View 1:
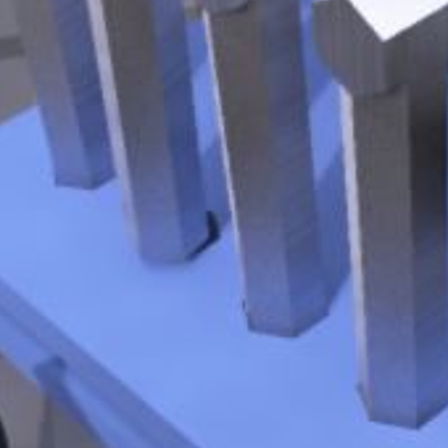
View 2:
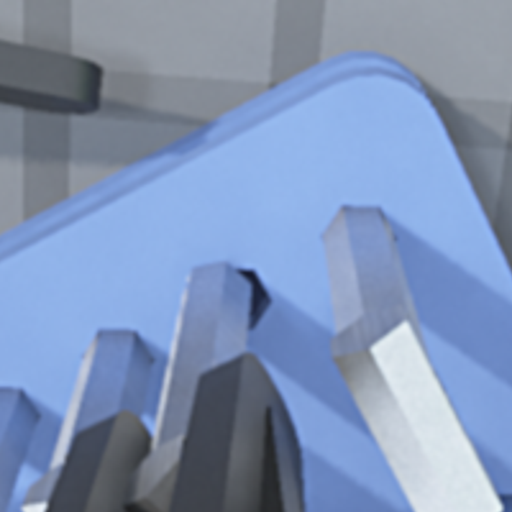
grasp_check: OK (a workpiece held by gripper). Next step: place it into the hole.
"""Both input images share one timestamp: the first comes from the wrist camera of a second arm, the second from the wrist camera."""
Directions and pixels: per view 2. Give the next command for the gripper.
Swing the workpiece's back end 2.1 degrees towards the camera, pivoting on its leading end. Twist it 14.8 degrees clockwise, as seen from its back end. Move the workpiece 0.002 m right and 0.001 m away from the camera. Then push it straight in.
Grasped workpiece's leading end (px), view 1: (167, 240)
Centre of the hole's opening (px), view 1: (180, 232)
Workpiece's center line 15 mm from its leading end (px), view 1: (152, 127)
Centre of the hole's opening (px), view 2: (235, 299)
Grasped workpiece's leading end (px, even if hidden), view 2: (216, 290)
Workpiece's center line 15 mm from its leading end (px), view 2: (209, 339)
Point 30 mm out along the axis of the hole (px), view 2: (231, 398)
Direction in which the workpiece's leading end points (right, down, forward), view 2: [0.03, -0.48, 0.88]
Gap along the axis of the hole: 0.001 m
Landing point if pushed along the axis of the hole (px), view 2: (217, 287)
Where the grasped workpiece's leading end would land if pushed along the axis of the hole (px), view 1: (169, 249)
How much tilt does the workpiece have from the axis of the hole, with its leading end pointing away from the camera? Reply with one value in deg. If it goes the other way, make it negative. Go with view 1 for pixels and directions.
+1.5
